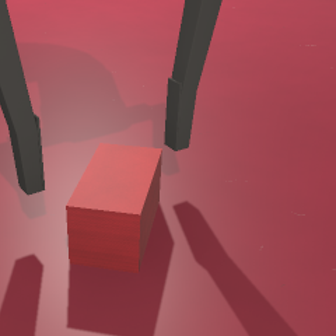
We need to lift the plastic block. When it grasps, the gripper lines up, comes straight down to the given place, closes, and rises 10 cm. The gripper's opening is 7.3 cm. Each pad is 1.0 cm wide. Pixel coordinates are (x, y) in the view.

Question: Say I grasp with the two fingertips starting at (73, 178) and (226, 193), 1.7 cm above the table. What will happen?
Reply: It's held firmly, and lifts cleanly.
